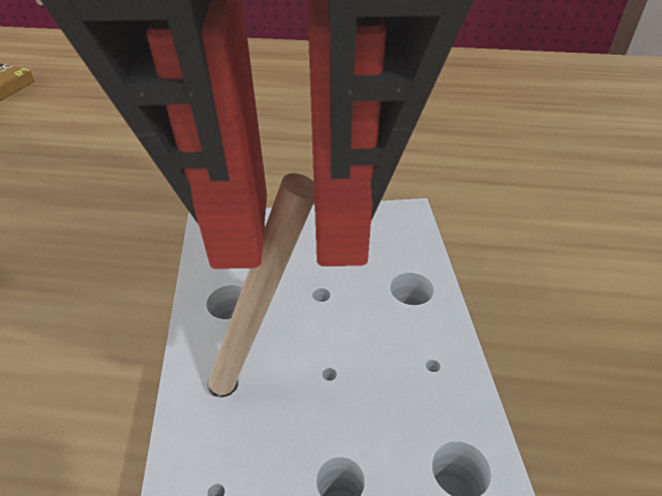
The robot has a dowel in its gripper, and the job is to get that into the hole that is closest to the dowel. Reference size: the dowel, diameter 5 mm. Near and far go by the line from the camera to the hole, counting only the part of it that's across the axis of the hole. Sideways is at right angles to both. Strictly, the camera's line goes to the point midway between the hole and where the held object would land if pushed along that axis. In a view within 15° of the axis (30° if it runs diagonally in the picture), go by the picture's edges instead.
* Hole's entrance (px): (223, 383)
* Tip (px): (221, 382)
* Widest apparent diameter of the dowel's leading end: 26 px
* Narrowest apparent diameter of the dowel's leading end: 23 px
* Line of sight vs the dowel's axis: 32.3 deg
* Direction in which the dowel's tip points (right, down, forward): [-0.34, 0.69, 0.64]
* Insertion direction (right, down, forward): [0.00, 0.72, 0.69]
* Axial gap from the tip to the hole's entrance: 2.4 mm
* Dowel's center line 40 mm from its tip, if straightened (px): (177, 226)

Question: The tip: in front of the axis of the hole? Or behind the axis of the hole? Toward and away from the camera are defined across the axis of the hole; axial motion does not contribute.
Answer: In front

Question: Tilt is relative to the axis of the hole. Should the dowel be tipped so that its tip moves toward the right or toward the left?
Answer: Its tip should move toward the right.

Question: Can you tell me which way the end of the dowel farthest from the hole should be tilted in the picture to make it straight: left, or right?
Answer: Left
